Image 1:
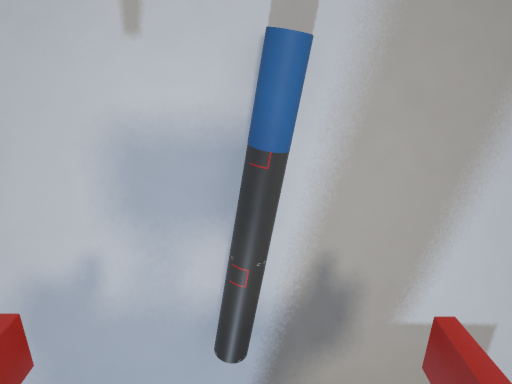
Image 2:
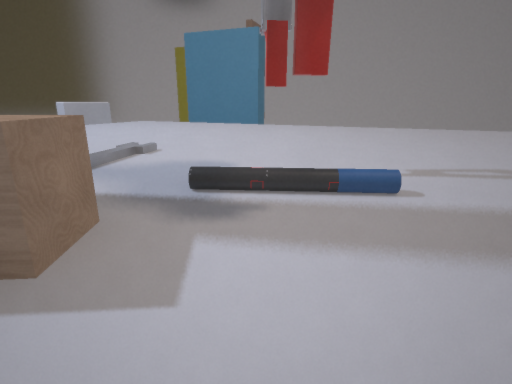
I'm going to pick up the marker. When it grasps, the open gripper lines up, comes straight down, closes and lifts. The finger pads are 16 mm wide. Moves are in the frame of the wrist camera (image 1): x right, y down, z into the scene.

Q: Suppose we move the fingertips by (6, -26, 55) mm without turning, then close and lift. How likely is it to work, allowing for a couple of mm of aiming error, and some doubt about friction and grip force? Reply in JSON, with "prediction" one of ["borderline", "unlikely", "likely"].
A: {"prediction": "borderline"}
